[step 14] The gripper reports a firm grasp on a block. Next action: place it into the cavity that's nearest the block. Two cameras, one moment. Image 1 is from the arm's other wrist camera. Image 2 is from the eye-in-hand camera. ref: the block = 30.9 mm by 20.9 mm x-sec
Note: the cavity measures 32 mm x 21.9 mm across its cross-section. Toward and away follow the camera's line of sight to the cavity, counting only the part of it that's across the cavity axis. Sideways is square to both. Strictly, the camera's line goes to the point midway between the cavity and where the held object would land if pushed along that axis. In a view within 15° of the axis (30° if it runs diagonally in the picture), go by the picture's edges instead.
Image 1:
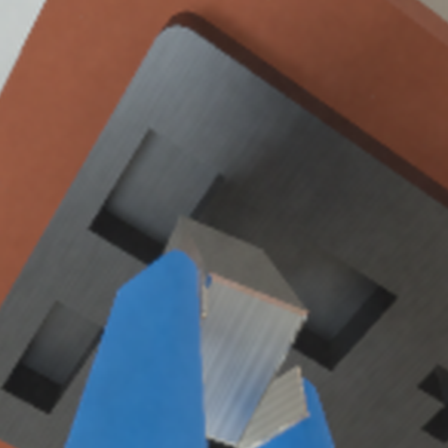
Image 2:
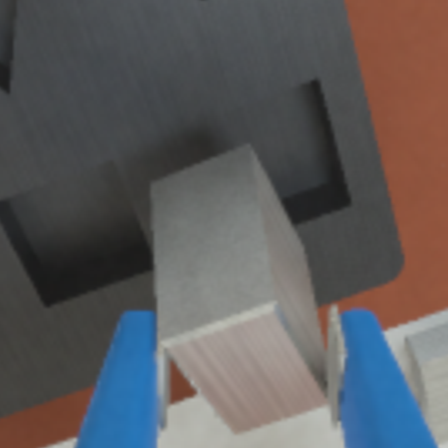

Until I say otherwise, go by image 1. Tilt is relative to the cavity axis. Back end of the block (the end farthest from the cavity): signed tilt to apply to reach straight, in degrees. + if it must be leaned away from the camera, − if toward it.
12.1°

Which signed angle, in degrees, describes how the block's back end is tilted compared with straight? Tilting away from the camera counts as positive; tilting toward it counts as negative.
-12.1°

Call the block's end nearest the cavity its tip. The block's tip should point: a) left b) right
b

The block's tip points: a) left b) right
a

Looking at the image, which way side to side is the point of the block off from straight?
Left

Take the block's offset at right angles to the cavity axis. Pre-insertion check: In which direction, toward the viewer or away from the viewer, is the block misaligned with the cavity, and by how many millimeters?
Away from the viewer, 8 mm

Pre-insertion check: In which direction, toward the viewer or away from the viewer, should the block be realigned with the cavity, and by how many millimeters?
Toward the viewer, 8 mm

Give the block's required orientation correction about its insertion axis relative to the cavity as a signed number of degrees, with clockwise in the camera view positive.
7.2°

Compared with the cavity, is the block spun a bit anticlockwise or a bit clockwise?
anticlockwise

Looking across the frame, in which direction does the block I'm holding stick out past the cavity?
To the right.

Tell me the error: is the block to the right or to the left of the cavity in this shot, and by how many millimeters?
To the right, 15 millimeters

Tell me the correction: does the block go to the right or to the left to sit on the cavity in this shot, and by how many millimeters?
To the left, 15 millimeters

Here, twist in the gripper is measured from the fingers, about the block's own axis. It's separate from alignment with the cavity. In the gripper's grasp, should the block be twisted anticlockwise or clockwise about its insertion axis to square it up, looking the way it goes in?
Clockwise
